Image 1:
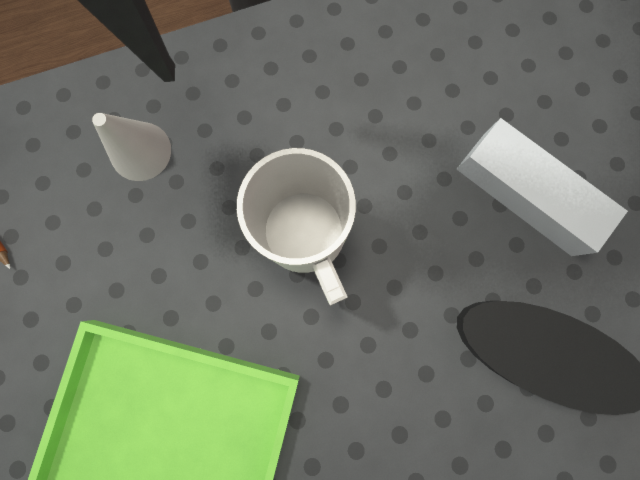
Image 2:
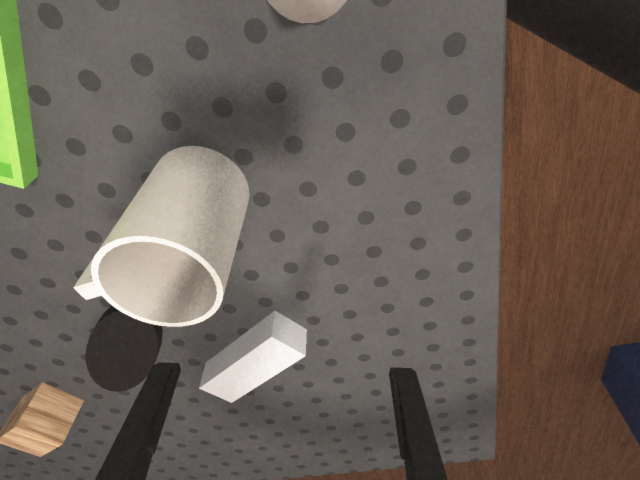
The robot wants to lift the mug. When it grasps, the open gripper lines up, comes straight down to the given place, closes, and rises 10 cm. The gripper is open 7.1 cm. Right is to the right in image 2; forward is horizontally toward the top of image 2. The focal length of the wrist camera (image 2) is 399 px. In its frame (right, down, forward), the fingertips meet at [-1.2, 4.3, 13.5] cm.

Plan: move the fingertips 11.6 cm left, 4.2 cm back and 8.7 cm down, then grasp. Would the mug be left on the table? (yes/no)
no

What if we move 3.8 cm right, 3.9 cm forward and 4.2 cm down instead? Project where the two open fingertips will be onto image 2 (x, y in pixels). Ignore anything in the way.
[296, 202] and [493, 207]

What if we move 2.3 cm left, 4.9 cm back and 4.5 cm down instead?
[181, 343] and [321, 346]
